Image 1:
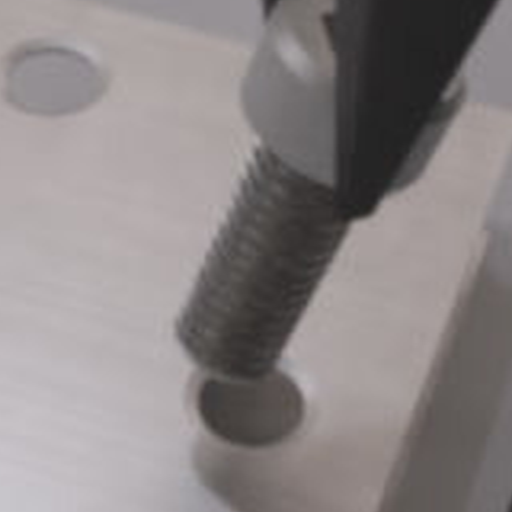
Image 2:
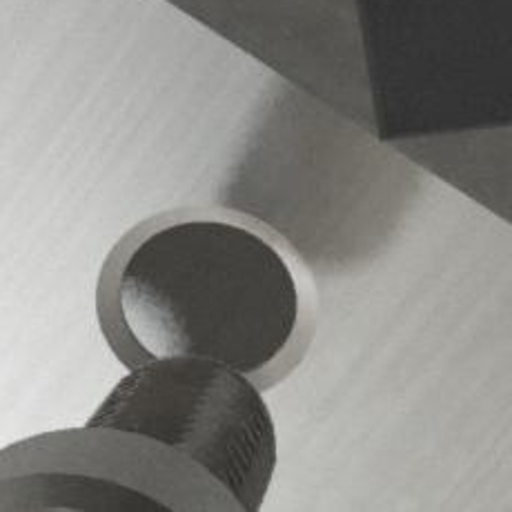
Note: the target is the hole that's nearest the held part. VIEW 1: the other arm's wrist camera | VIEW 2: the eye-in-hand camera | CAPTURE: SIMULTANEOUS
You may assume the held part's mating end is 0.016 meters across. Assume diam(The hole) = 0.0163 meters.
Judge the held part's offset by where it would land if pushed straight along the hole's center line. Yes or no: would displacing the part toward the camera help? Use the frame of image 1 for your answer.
No

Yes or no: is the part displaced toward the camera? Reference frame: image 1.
Yes

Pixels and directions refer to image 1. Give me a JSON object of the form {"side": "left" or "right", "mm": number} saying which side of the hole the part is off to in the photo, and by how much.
{"side": "left", "mm": 5}

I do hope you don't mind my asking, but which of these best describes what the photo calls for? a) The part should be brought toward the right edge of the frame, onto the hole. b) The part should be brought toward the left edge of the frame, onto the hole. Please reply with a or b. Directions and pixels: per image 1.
a

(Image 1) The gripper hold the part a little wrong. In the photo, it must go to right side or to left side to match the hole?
Right side

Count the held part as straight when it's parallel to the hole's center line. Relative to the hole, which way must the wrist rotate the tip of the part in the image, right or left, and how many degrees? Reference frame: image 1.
Right, 16 degrees

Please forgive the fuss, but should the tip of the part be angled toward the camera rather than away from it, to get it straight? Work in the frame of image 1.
No
